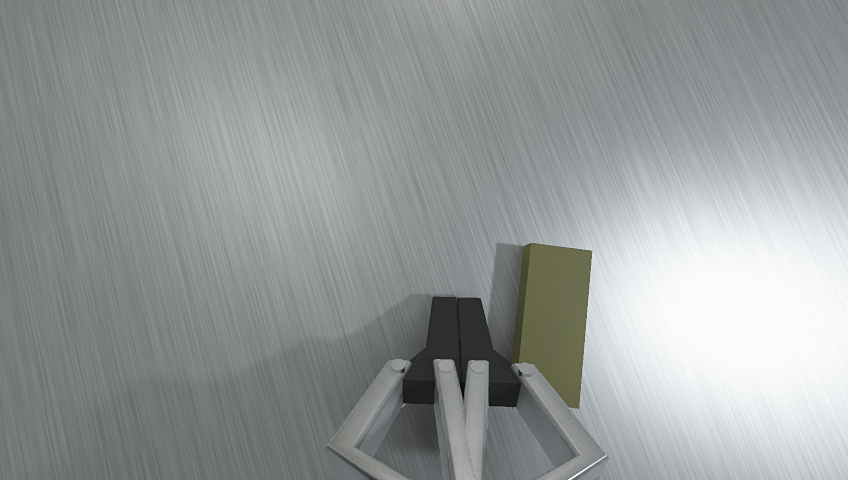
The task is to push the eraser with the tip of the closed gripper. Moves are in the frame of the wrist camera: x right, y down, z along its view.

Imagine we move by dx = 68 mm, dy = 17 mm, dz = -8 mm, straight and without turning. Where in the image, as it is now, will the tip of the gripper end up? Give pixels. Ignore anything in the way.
[633, 357]

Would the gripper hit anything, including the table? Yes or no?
Yes
